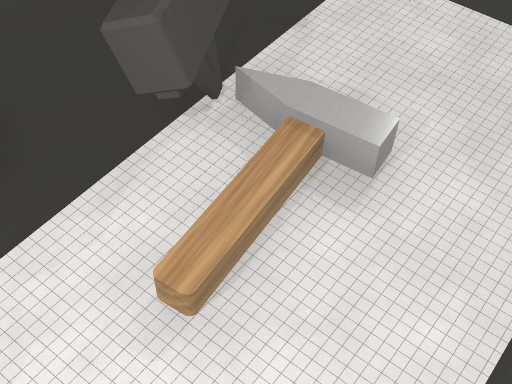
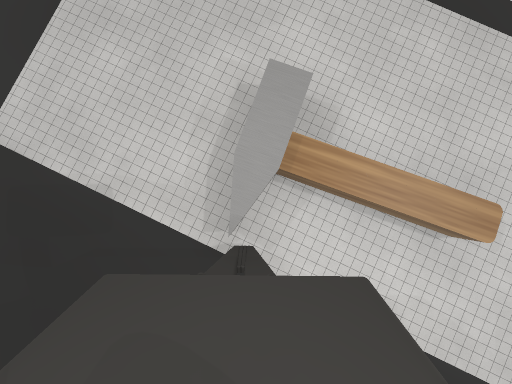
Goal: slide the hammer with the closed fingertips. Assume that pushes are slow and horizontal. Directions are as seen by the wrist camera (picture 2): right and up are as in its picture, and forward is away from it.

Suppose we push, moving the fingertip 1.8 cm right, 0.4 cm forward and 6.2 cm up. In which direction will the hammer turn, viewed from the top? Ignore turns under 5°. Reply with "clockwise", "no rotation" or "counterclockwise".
clockwise

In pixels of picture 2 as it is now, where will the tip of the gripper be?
(267, 167)
